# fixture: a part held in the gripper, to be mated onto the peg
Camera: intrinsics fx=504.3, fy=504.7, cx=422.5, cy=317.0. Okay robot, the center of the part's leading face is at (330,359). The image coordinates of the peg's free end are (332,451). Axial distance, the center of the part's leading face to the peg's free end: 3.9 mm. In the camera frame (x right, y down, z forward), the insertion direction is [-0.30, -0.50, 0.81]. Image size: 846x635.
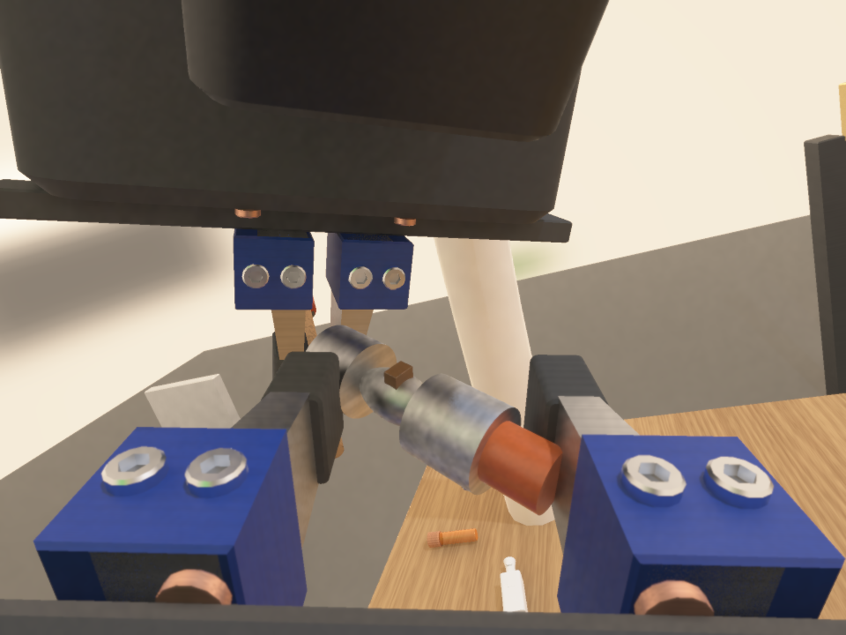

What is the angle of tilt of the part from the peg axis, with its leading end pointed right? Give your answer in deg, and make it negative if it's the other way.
-33

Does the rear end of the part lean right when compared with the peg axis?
yes

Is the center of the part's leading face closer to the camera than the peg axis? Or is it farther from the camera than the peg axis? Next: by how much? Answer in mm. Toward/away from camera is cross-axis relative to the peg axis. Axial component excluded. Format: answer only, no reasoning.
closer, 27.9 mm

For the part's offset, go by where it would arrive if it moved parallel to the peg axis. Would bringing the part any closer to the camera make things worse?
Yes

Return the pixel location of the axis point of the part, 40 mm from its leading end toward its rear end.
(508,458)

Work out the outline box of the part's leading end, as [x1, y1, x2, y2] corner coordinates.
[299, 324, 357, 394]

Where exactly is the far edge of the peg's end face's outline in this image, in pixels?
(334,458)

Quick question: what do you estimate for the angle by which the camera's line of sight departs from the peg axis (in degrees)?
46 degrees

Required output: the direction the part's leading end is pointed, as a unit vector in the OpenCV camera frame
[-0.76, -0.31, 0.56]

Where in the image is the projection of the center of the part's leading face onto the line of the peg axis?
(335,463)

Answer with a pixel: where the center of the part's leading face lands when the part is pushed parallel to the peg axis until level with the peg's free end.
(327,348)
